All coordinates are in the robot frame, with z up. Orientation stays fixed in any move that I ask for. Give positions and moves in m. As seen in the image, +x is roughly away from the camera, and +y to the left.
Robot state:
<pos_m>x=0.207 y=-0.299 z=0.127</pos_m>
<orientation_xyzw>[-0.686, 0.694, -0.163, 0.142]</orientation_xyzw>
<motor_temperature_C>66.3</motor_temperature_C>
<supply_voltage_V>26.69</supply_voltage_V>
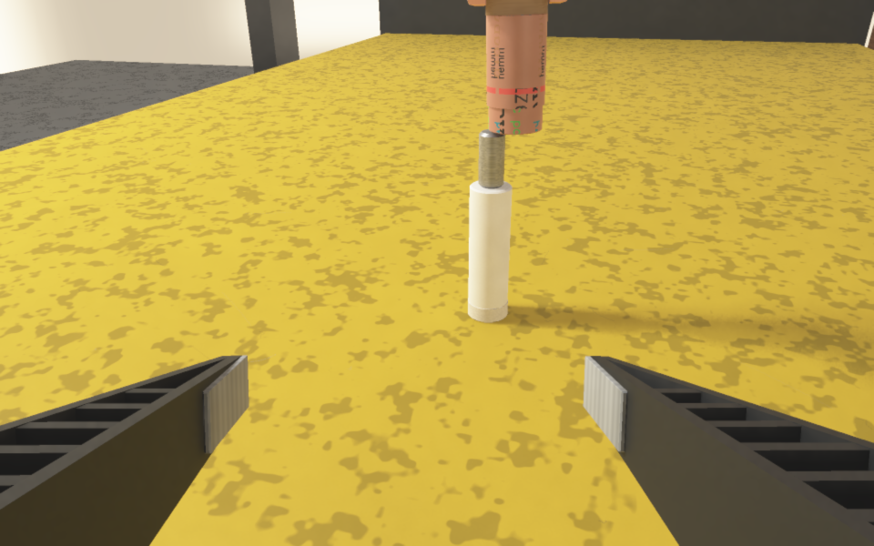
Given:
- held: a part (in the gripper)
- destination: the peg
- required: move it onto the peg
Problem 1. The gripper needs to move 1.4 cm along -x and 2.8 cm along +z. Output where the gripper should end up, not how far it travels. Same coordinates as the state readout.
x=0.193 y=-0.299 z=0.155
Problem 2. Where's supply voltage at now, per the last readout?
26.69 V
